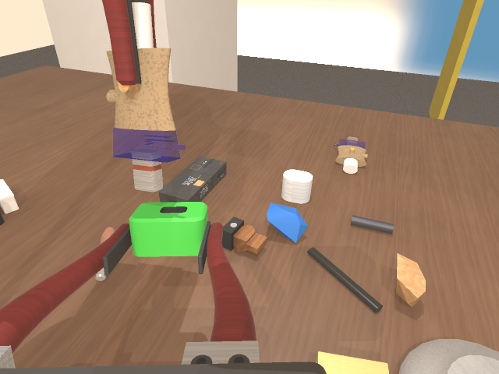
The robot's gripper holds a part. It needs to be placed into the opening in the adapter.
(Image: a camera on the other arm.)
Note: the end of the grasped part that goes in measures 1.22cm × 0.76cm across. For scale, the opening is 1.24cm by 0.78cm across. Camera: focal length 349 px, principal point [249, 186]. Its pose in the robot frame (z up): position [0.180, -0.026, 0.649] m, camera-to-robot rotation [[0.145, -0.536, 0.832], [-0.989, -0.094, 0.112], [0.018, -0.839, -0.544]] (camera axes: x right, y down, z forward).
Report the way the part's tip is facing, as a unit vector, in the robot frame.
[-0.29, -0.06, -0.96]

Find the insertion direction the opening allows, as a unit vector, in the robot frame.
[-0.25, -0.06, -0.97]

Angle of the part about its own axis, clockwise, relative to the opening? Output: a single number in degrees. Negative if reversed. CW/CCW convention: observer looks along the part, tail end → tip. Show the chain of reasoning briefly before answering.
Across its tip, its midline runs from [139, 187] to [159, 190]
Matched to the opening, that would run from [136, 188] to [161, 188]
So it's rolled about 27° clockwise
Final answer: 27

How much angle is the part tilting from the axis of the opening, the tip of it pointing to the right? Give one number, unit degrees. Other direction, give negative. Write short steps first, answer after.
Tip at [149, 188]
50 mm back along its center line: [139, 72]
If it were straight, that would be at [137, 72]
The difference has a component of 1.4 px to the right
At about 2.54 px/mm, that's 1.4 / 2.54 = 0.6 mm
Its tail end leans asin(0.6 / 50) = 1° that way, so its tip points to the left
Final answer: -1

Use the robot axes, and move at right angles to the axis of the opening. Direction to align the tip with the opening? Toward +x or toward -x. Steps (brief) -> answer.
Move to the right ≈ 10.2 mm, along [0.39, -0.92, -0.05]
Move further from the camera ≈ 0.2 mm, along [0.89, 0.39, -0.25]
x: 10.2 × 0.39 + 0.2 × 0.89 = 4.2 mm
Final answer: +x

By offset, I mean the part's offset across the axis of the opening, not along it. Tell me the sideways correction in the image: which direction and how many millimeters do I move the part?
Right, 10.2 mm

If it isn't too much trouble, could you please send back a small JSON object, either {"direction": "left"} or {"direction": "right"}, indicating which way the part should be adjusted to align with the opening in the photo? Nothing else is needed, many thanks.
{"direction": "right"}

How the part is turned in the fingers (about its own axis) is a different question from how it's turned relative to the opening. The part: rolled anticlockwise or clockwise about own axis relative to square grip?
Clockwise

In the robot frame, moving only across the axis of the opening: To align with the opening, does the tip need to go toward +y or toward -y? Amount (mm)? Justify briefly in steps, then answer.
Move to the right ≈ 10.2 mm, along [0.39, -0.92, -0.05]
Move further from the camera ≈ 0.2 mm, along [0.89, 0.39, -0.25]
y: 10.2 × -0.92 + 0.2 × 0.39 = -9.3 mm
Final answer: 9.3 mm -y

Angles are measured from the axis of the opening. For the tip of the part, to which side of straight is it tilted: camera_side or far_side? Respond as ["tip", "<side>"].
["tip", "camera_side"]

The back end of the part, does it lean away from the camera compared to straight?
Yes
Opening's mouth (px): [173, 209]
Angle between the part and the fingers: 9°
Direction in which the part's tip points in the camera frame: [0.00, 0.96, 0.28]
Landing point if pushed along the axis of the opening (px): [151, 212]
